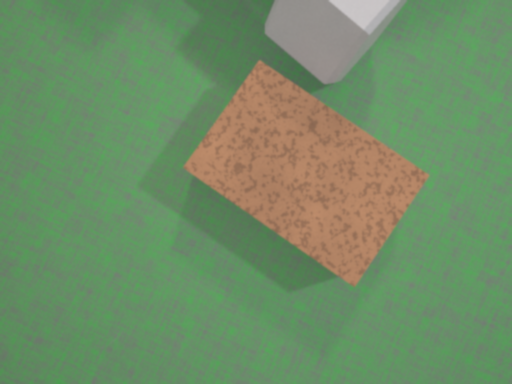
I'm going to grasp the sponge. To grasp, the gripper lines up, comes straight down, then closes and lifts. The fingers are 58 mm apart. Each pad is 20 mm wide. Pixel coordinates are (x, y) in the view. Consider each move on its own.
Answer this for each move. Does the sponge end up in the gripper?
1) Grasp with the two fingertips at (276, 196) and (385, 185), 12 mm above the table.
No
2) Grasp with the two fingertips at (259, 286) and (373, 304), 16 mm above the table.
No
